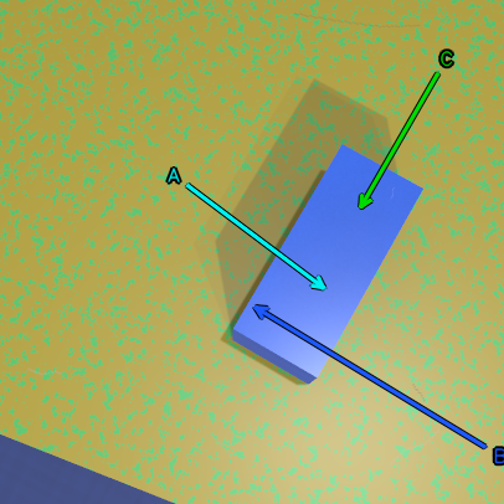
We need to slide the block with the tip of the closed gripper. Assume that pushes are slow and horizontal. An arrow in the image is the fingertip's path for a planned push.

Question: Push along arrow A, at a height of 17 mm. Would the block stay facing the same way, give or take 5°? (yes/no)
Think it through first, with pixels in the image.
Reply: The push goes from [187, 185] to [323, 287].
In the image, it goes mostly right.
The center of mass is at [325, 266]. Projected to the push's height, it's at [327, 262].
The push's line passes below the center of mass.
Pushing right, below the center of mass, turns it counterclockwise.
Answer: no
